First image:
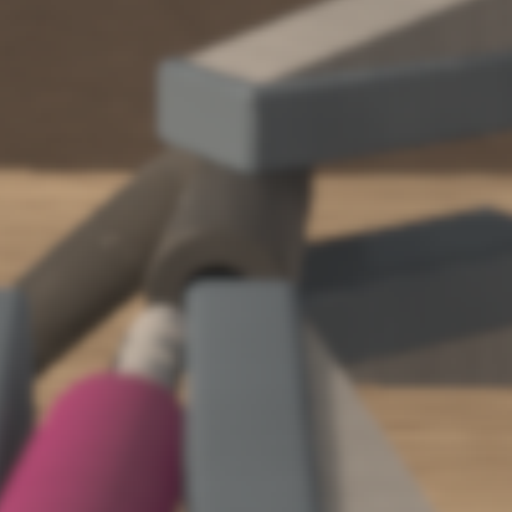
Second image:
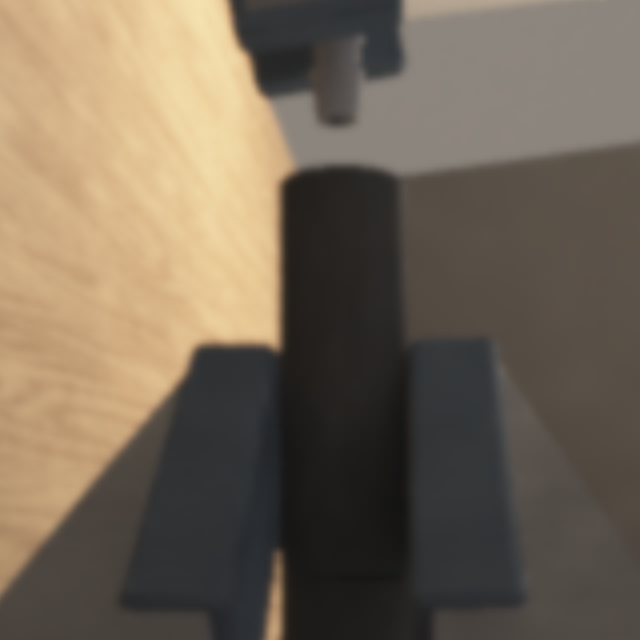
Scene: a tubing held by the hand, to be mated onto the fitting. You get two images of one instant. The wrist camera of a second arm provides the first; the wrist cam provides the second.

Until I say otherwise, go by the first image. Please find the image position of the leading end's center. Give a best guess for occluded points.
[217, 298]
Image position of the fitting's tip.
[163, 332]
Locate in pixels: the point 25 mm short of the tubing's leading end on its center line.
[250, 197]
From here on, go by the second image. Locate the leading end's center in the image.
[341, 181]
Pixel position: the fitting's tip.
[337, 121]
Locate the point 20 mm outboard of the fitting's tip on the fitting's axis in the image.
[340, 375]
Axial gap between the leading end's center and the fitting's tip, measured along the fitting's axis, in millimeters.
5.7 mm
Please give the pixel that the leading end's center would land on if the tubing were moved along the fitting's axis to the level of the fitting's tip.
[340, 109]
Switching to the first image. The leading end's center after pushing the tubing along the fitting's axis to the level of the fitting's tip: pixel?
[208, 327]
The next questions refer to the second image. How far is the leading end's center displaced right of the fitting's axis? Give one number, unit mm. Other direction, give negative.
0.3
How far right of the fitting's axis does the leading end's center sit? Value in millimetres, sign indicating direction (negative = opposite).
0.3
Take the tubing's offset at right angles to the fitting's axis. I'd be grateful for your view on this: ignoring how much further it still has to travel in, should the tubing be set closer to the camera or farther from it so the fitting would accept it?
farther
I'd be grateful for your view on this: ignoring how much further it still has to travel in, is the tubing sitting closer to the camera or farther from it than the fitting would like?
closer
